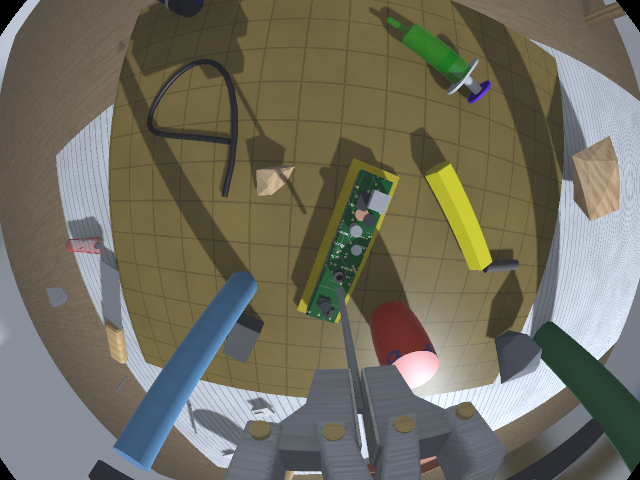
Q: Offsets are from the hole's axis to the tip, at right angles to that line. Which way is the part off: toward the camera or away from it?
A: Away from the camera, 3 mm.

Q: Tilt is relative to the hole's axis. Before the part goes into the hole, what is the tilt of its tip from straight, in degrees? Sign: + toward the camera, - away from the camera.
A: -2.5°

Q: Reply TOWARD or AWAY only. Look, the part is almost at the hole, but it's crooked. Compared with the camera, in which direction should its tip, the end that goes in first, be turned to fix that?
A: TOWARD

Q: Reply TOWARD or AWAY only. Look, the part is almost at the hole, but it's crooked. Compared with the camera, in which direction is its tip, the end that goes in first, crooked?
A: AWAY
